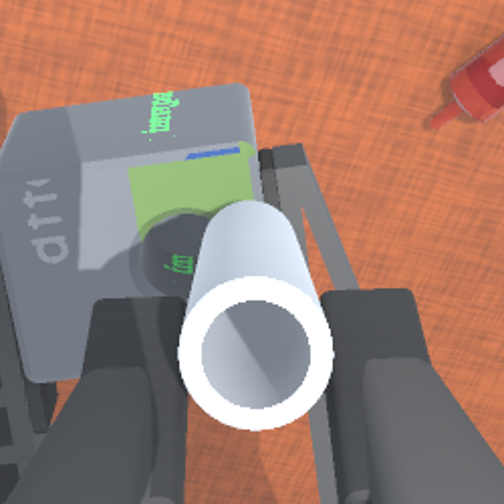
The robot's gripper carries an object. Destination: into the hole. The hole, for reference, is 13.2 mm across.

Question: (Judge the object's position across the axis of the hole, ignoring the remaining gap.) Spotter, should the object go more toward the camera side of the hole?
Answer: No
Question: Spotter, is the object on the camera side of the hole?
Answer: Yes
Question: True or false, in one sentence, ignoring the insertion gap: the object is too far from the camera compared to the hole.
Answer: False, it is not too far from the camera.
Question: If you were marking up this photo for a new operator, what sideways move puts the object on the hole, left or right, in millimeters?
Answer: Left, 8.6 mm
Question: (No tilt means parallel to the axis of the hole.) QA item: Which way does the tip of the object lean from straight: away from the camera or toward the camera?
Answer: The tip leans 17° away from the camera.
